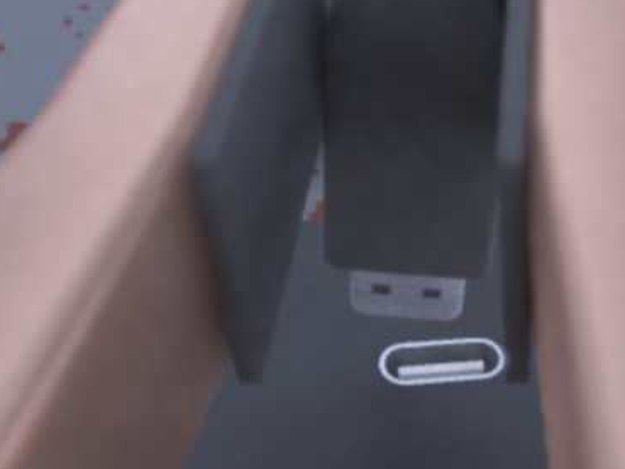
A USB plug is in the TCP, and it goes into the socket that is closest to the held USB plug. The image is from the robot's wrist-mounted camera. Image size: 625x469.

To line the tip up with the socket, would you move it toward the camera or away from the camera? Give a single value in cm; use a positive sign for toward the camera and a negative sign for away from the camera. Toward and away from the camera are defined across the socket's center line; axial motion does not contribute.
-0.04
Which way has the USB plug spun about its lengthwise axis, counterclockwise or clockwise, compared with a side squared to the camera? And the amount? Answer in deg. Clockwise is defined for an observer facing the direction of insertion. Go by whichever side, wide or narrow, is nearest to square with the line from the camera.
clockwise, 3°
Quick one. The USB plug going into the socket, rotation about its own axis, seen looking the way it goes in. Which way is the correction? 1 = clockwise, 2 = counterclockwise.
2
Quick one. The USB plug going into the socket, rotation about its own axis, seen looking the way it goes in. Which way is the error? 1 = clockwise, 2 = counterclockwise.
1
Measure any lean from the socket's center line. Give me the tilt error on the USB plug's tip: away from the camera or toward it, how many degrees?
Away from the camera, 5°
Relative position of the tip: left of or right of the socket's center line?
left
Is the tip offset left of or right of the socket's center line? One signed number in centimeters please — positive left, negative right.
0.32
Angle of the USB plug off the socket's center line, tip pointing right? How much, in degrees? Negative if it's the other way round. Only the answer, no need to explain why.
1
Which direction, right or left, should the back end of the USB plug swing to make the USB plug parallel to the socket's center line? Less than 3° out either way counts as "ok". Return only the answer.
ok
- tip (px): (406, 305)
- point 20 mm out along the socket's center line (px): (467, 171)
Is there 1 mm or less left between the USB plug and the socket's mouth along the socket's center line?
no
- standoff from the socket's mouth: 0.63 cm
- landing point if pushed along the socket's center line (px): (400, 361)
